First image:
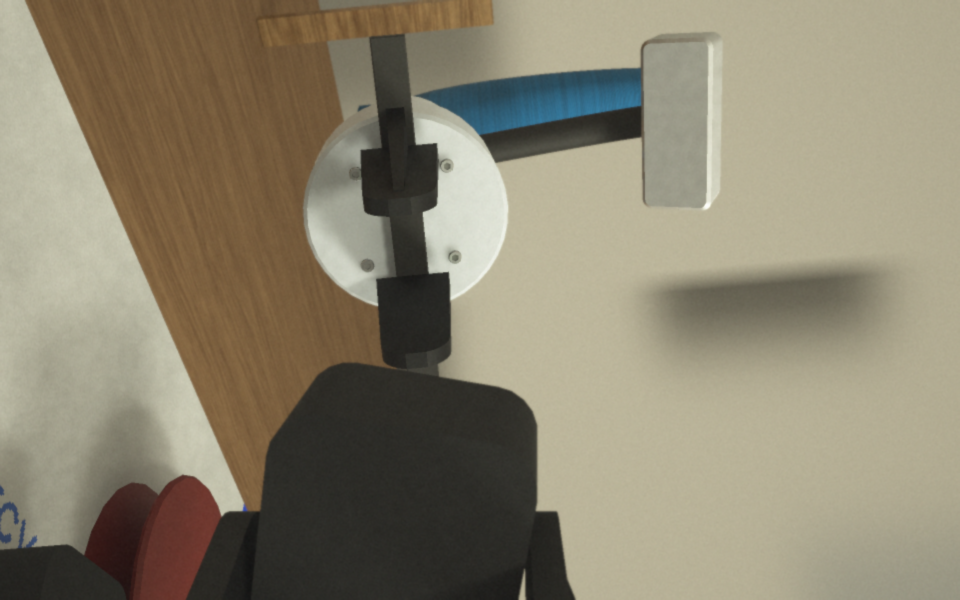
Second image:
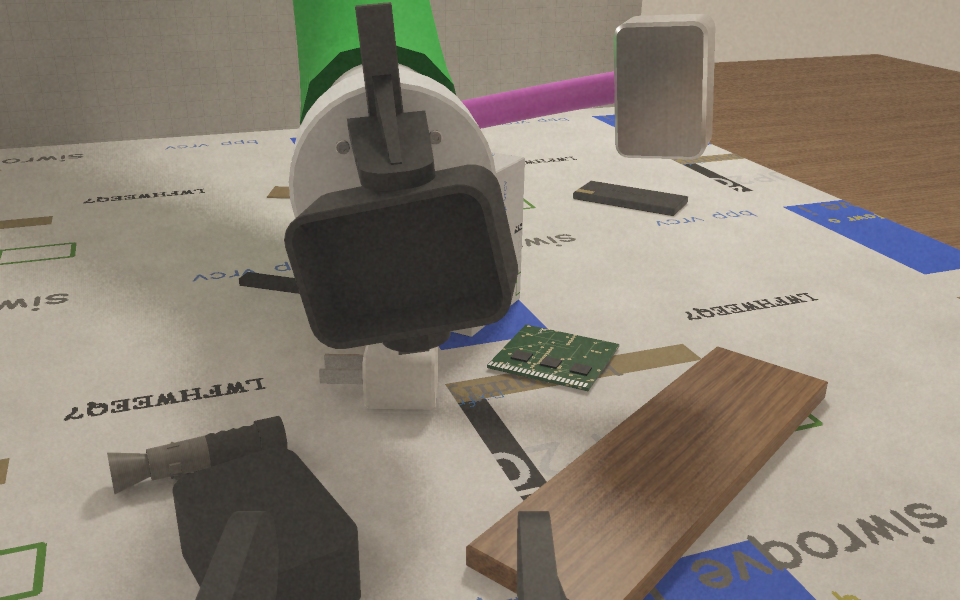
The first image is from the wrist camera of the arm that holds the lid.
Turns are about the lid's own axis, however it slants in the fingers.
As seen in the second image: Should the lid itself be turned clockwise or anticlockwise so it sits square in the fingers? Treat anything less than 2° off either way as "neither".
clockwise

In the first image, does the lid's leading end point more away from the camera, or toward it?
away

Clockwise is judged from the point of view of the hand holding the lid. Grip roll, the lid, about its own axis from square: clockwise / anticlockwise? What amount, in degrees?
9.1° clockwise
